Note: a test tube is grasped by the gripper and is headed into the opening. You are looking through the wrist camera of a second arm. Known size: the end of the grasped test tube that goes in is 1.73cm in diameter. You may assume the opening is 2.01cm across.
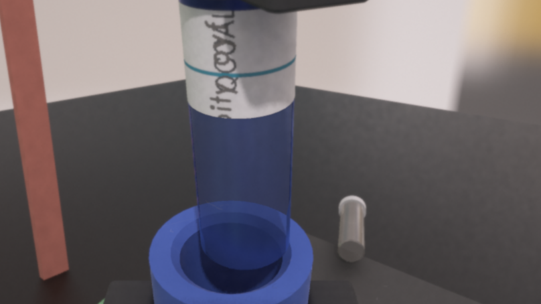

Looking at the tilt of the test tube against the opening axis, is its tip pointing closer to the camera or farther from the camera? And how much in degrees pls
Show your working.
If it were straight, the test tube would be seen about 49° from end-on
It's seen about 49° from end-on
Its back end leans 49 - 49 = 0°
=> 0°
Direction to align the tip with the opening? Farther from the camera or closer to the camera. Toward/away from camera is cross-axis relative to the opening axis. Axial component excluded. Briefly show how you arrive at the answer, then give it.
Tip at [245, 242], opening at [231, 248]
Gap along the axis ≈ 0.5 mm
Pushed straight in, it lands at [245, 243]
Its miss has a component of 5.3 px farther from the camera
Scale that way ≈ 3.45 px/mm
Offset = 5.3 / 3.45 = 1.5 mm
=> closer
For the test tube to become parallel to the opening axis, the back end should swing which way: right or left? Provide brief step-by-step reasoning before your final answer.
Tip at [245, 242]
30 mm back along its center line: [241, 101]
If it were straight, that would be at [248, 101]
The difference has a component of 7.1 px left
At about 6.12 px/mm, that's 7.1 / 6.12 = 1.2 mm
Its back end leans asin(1.2 / 30) = 2° that way, so its tip points right
=> right
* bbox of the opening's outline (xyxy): [179, 216, 282, 287]
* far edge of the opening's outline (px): [232, 216]
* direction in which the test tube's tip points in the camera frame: [0.04, 0.85, 0.52]
